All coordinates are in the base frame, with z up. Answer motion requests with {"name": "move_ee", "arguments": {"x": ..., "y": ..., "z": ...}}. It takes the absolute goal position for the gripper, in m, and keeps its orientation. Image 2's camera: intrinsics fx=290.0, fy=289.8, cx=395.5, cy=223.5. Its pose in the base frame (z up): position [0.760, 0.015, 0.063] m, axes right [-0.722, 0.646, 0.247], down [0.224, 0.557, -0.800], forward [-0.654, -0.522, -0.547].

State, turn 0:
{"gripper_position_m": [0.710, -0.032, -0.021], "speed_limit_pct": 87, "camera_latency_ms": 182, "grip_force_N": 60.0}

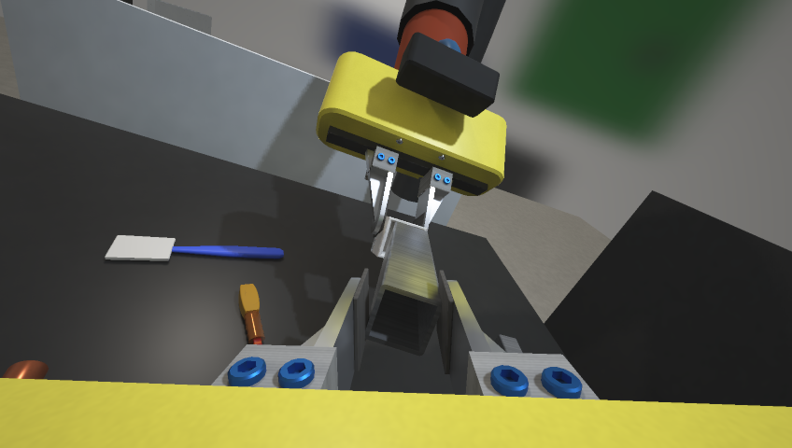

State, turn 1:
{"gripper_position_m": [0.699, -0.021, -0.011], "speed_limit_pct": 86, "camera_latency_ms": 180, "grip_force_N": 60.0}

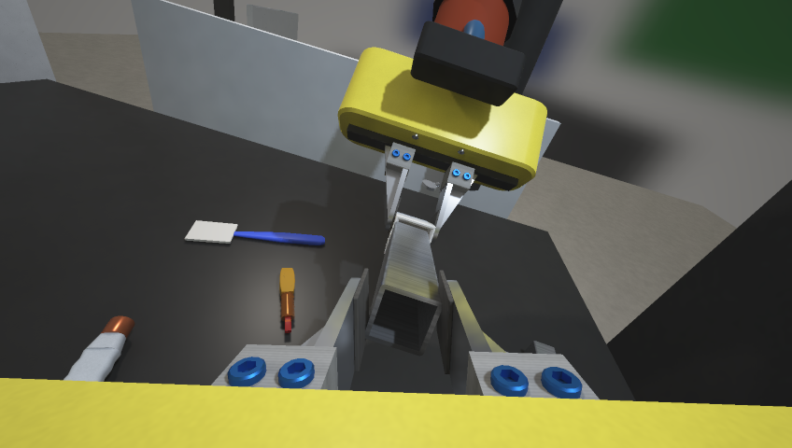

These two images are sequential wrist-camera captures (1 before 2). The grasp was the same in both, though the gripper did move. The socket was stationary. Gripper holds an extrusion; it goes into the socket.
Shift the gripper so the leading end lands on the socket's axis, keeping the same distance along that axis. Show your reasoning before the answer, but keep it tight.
Now at [0.699, -0.021, -0.011]
Move by [-0.002, 0.003, -0.002]
x: 0.699 - 0.002 = 0.697
y: -0.021 + 0.003 = -0.018
z: -0.011 - 0.002 = -0.013
So: {"name": "move_ee", "arguments": {"x": 0.697, "y": -0.018, "z": -0.013}}
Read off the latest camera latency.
180 ms
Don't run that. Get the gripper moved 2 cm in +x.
{"name": "move_ee", "arguments": {"x": 0.719, "y": -0.021, "z": -0.011}}
